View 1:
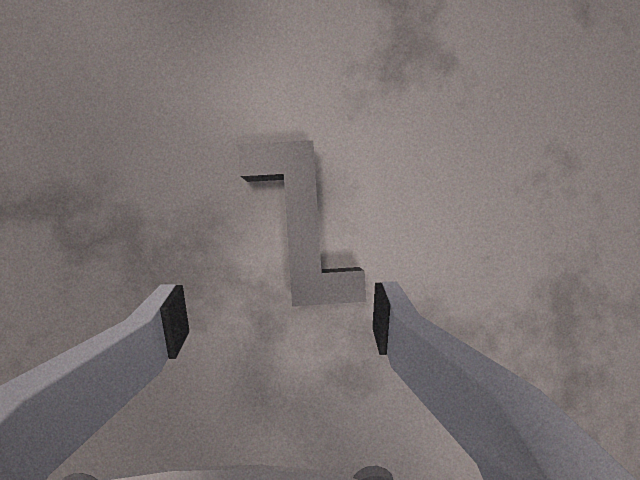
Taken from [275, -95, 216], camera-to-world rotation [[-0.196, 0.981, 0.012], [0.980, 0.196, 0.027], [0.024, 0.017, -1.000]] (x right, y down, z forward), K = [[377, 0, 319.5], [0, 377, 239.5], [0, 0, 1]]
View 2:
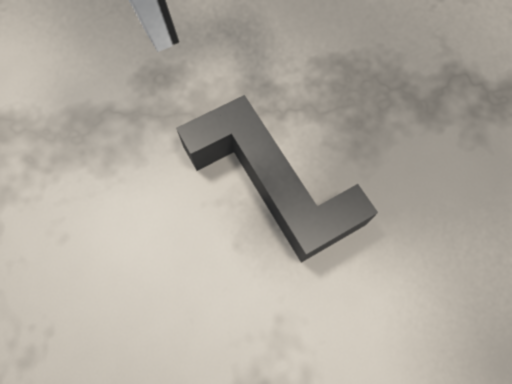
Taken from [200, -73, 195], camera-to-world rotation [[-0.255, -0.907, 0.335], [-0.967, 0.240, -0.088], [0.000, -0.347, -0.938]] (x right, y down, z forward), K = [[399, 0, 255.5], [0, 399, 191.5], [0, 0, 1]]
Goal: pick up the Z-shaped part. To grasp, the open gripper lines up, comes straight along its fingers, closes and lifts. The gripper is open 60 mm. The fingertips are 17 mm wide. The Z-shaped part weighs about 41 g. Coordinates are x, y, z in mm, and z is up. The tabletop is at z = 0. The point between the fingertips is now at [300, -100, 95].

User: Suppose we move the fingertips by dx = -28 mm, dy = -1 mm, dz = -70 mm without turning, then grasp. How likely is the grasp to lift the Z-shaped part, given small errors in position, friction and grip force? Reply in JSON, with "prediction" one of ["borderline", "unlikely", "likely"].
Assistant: {"prediction": "borderline"}

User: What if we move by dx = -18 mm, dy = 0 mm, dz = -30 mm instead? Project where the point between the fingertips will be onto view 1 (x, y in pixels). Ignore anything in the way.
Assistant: [295, 248]

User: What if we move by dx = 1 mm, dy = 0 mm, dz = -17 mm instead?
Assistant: [283, 300]
